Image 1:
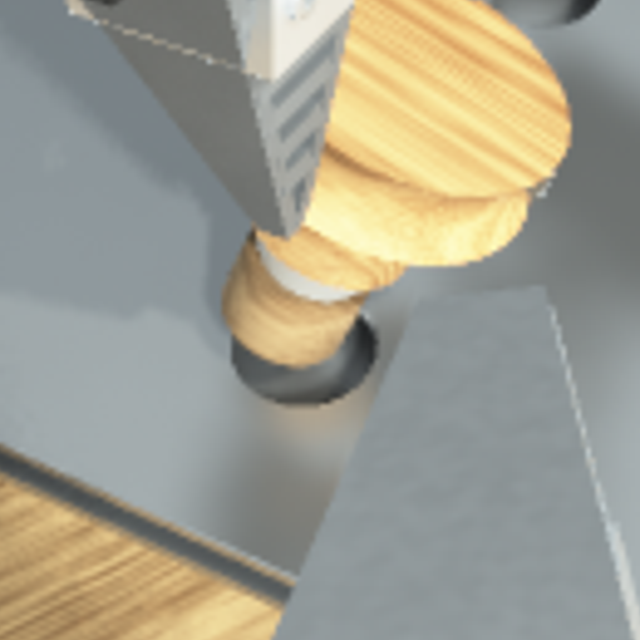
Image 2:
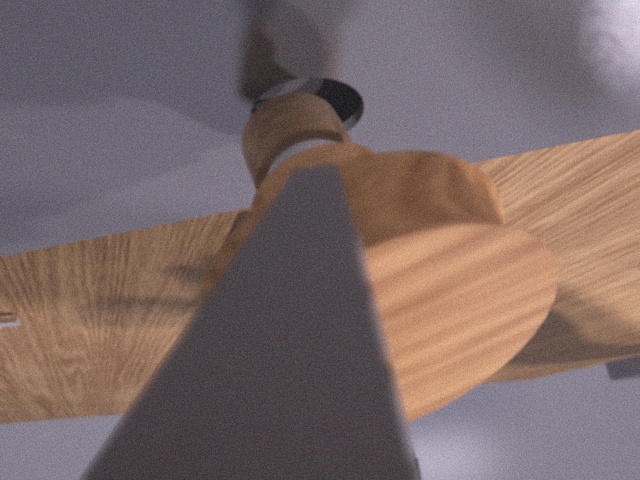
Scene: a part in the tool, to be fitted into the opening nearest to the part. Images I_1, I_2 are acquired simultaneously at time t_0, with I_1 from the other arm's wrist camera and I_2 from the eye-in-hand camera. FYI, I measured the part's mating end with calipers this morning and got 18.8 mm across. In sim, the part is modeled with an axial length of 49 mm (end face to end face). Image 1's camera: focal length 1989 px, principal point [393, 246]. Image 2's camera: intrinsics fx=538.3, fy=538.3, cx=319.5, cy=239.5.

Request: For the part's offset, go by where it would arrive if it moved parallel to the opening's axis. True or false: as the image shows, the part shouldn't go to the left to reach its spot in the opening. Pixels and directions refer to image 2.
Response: True

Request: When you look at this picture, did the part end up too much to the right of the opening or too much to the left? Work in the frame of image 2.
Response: left

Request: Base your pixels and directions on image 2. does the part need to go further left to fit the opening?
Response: no

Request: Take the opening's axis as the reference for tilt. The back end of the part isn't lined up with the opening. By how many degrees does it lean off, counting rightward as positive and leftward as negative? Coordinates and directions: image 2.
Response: +12°

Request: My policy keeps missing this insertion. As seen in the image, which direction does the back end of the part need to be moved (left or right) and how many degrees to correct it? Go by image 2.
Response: Left, 12 degrees

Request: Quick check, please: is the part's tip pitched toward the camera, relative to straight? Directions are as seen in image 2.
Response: No

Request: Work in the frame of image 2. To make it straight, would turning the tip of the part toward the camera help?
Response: Yes

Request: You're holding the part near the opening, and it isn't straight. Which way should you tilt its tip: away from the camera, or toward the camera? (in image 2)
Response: toward
